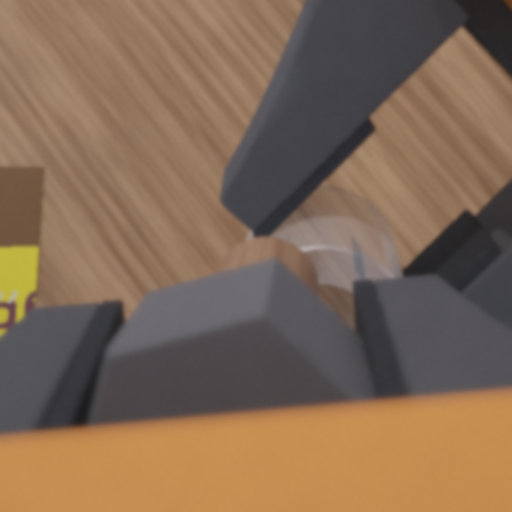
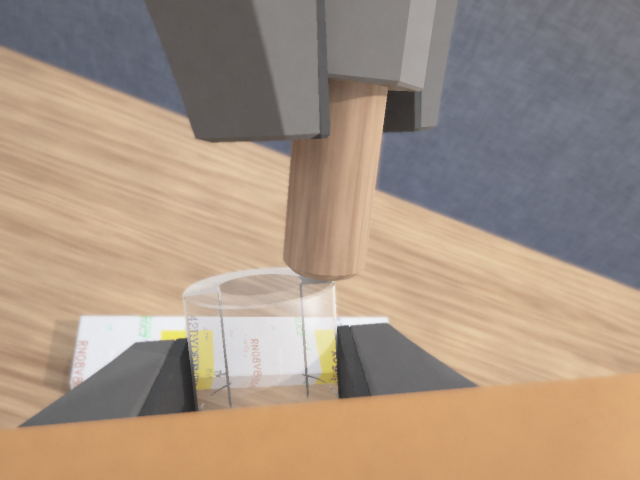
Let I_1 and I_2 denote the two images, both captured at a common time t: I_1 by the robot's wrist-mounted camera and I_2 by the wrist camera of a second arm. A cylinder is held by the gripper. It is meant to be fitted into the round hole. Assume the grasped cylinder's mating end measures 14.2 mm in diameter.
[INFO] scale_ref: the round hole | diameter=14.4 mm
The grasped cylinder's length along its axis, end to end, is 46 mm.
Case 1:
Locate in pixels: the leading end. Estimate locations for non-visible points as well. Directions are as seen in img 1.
(267, 285)

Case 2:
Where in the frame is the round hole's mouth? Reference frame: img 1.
(322, 329)

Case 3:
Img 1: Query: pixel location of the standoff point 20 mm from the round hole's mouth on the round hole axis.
(324, 420)

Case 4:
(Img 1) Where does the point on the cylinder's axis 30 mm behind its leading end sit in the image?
(245, 378)

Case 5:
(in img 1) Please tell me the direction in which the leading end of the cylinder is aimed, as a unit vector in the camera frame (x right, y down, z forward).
[-0.01, -0.10, 0.99]

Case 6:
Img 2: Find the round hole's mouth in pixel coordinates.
(259, 283)

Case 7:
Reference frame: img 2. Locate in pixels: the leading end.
(323, 269)

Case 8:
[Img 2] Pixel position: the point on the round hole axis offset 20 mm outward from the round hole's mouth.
(250, 166)

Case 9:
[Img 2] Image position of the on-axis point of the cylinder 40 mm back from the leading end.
(349, 16)

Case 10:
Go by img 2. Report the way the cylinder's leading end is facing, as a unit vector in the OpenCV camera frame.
[-0.10, 0.96, 0.28]

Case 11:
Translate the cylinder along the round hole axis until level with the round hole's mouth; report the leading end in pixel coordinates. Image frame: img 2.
(323, 279)

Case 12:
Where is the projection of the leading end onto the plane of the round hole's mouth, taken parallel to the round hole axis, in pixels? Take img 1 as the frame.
(268, 278)

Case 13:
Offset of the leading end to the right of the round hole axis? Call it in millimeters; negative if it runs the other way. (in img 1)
-7.8

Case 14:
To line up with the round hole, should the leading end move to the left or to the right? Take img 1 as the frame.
Right

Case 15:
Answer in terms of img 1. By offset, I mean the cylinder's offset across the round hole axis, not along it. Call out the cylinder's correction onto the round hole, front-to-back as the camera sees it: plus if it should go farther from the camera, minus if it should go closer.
+7.8 mm

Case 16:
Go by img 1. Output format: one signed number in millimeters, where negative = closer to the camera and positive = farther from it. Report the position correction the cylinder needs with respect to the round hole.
7.8

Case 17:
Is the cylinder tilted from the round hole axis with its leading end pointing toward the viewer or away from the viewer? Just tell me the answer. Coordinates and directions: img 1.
Away

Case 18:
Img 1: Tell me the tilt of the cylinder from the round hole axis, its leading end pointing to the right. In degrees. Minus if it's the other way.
1.4
